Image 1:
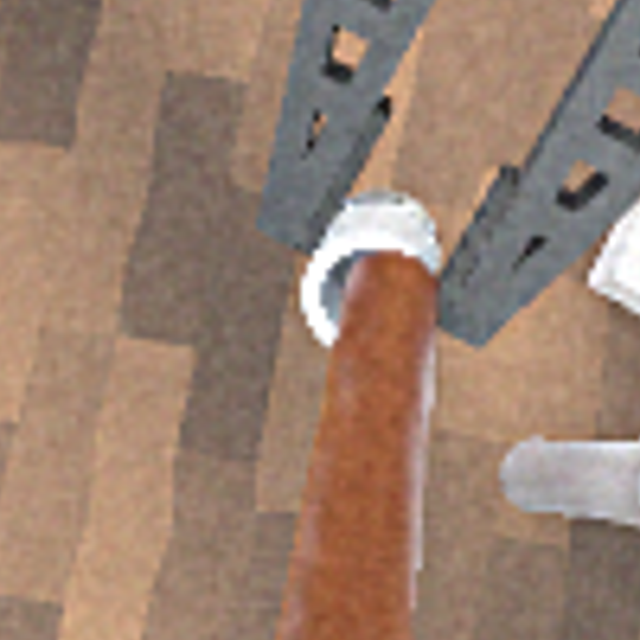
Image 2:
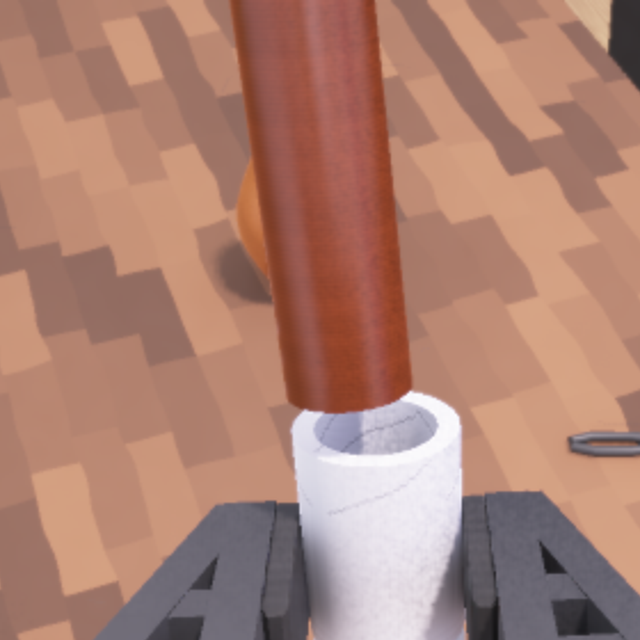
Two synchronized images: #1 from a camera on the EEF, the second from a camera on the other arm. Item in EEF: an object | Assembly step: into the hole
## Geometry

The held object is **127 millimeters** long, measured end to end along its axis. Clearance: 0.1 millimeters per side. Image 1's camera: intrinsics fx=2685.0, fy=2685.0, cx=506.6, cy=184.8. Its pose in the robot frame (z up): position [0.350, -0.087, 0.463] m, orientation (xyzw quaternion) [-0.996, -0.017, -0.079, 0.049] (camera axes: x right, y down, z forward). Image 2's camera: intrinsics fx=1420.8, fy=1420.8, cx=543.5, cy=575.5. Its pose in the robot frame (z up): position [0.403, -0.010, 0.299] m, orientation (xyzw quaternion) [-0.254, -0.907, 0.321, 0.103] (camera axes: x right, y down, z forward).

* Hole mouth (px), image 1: (368, 295)
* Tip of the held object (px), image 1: (391, 295)
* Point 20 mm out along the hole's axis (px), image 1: (355, 347)
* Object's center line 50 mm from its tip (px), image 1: (360, 518)
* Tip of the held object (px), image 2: (349, 389)
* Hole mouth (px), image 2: (376, 426)
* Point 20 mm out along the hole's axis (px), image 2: (357, 127)
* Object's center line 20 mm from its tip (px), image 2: (310, 66)
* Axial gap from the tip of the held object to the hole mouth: 3.6 mm
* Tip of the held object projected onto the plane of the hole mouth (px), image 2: (353, 439)
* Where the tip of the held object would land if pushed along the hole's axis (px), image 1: (392, 286)

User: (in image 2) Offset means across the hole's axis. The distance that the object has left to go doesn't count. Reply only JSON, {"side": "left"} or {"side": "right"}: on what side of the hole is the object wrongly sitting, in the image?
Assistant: {"side": "left"}

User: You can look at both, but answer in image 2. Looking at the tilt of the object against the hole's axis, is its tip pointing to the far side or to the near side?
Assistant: Near side

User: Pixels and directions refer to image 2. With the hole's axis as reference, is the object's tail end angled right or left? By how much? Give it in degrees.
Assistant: Left, 2.6°

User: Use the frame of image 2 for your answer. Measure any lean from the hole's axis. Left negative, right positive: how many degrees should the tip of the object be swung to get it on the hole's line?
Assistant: -2.6°

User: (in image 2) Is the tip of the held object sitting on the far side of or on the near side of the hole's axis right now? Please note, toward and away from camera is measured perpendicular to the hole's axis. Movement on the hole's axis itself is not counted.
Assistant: Near side

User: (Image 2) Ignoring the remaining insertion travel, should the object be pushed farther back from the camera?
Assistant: Yes.

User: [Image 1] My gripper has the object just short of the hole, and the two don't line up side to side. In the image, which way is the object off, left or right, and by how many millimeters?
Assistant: Right, 2.2 mm

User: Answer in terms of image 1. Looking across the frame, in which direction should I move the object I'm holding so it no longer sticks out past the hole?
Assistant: To the left.
